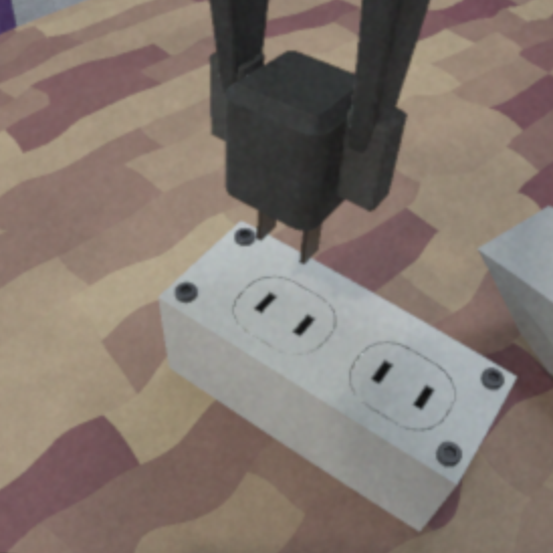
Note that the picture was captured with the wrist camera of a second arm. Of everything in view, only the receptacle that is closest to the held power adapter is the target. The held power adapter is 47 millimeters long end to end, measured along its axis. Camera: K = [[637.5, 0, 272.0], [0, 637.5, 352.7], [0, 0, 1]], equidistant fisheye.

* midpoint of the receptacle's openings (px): (284, 313)
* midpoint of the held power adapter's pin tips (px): (287, 245)
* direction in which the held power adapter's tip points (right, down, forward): [-0.05, 0.56, 0.83]

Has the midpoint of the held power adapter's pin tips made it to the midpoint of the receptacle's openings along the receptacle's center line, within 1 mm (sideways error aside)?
no
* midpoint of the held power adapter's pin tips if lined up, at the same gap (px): (290, 255)
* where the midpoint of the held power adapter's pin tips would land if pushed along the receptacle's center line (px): (281, 303)

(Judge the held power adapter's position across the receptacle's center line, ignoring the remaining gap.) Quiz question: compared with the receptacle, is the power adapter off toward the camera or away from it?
Away from it

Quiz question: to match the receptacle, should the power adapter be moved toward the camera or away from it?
Toward it

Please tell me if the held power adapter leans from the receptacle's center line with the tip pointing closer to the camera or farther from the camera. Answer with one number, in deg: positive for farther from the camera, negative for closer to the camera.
0

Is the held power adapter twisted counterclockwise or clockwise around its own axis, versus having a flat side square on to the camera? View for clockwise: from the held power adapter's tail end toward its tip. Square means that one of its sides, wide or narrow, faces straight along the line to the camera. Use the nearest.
clockwise
